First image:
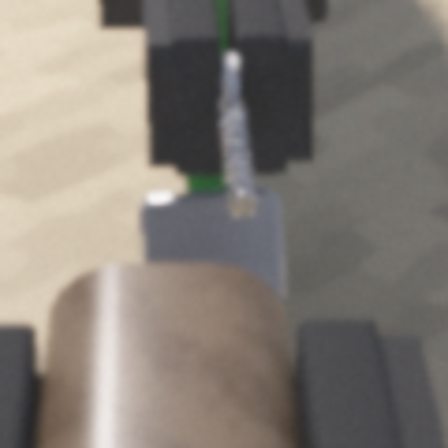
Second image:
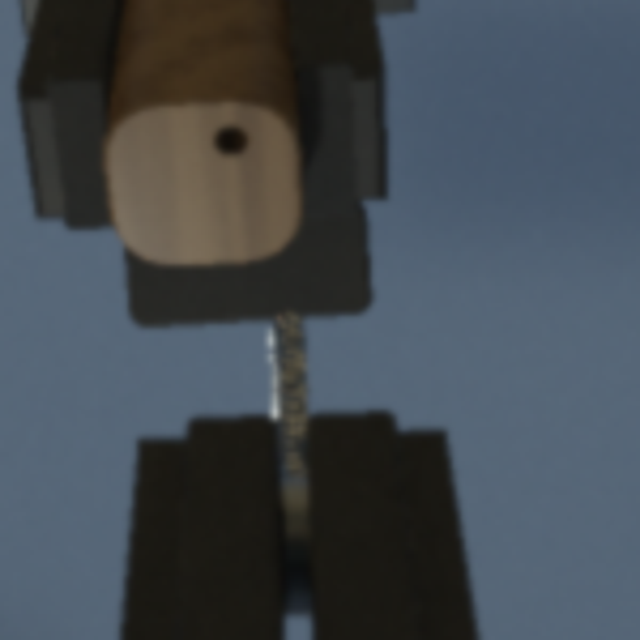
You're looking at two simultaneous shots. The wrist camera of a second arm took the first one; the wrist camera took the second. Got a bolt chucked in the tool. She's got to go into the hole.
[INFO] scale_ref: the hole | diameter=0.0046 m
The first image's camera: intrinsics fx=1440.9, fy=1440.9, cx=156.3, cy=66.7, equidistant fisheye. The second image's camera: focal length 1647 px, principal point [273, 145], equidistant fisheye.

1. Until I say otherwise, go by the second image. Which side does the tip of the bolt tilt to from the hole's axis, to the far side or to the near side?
far side
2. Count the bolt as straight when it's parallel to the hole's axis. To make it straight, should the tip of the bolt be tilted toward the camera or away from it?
The tip should be tilted 3° toward the camera.
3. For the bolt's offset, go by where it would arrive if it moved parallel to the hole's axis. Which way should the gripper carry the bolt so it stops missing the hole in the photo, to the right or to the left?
It should carry it to the left.
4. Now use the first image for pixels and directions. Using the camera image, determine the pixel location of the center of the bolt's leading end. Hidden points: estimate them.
[242, 205]
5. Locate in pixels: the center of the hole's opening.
[204, 402]
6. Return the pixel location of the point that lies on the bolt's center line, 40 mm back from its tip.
[229, 88]
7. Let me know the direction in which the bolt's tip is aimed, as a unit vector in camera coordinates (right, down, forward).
[0.00, 0.40, -0.92]
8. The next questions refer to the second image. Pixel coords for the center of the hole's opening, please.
[231, 141]
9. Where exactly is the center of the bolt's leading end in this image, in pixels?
[288, 327]
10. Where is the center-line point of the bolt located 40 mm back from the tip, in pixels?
[296, 559]
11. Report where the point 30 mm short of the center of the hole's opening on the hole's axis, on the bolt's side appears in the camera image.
[230, 262]
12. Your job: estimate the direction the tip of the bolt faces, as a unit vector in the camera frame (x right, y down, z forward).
[-0.01, -0.46, 0.89]
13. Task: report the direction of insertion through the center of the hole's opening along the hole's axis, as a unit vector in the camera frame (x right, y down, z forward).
[-0.02, -0.49, 0.87]
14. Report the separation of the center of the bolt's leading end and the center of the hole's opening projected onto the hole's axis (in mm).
44 mm
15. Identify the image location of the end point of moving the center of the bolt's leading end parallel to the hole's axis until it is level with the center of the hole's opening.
[280, 139]
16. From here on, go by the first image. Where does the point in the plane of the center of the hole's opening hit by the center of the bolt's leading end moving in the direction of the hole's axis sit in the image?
[261, 400]
